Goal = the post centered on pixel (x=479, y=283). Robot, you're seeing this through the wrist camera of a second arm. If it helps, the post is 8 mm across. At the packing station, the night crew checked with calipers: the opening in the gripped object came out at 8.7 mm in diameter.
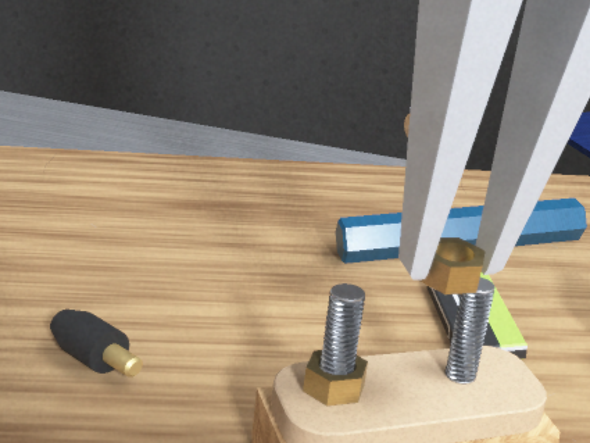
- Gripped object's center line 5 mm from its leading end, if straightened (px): (452, 258)
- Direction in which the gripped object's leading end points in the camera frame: [-0.20, 0.89, 0.42]
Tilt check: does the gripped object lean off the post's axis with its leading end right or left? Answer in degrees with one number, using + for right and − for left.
-1
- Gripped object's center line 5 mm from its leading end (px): (453, 259)
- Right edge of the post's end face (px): (495, 286)
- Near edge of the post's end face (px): (477, 291)
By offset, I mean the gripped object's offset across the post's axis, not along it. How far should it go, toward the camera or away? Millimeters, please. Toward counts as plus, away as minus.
-16.2 mm
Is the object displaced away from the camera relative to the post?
No
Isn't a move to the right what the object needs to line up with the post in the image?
Yes
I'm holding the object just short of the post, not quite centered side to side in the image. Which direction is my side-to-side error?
Leftward.
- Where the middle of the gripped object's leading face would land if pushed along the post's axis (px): (443, 310)
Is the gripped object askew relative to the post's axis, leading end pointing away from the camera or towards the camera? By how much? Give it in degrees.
2 degrees away
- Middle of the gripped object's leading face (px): (449, 279)
